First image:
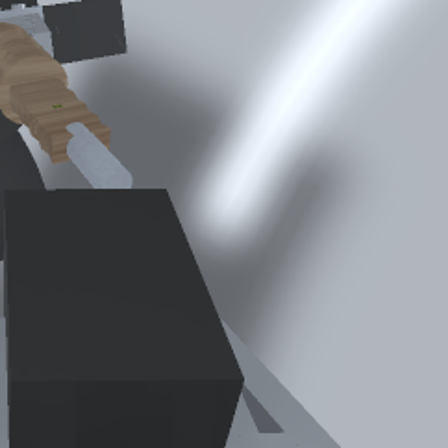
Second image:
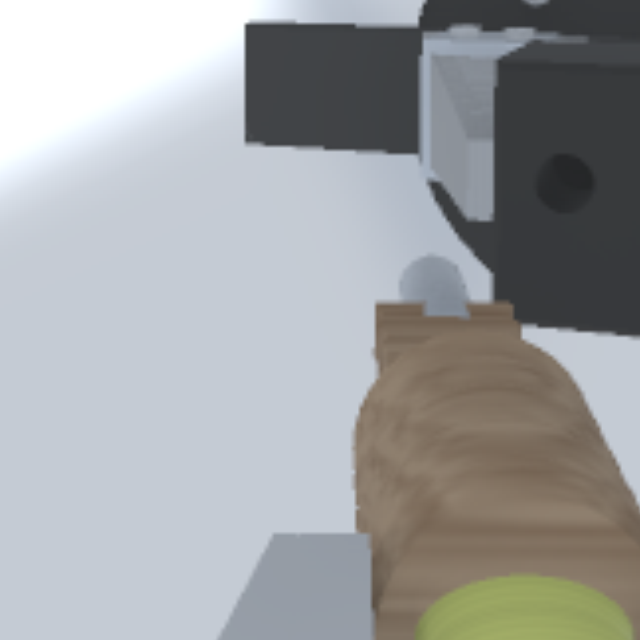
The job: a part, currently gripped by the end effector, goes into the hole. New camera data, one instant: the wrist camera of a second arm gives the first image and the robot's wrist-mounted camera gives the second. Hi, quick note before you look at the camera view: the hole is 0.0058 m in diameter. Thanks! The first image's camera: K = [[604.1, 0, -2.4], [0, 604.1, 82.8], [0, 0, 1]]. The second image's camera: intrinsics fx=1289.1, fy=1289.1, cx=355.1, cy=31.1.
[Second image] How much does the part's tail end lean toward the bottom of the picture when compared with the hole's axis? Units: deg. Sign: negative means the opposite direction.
+1

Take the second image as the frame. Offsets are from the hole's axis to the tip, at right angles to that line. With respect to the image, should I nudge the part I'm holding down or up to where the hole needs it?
up

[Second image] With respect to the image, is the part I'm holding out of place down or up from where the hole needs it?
down
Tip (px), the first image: (116, 186)
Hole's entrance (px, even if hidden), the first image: (85, 269)
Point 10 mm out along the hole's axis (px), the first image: (74, 210)
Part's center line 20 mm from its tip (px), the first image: (59, 120)
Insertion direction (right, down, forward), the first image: [0.01, 0.47, -0.88]
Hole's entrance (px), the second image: (564, 183)
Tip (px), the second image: (431, 286)
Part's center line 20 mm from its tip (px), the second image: (454, 375)
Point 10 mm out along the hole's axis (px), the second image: (547, 206)
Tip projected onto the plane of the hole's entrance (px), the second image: (484, 227)
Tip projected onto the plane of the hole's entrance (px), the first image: (150, 301)
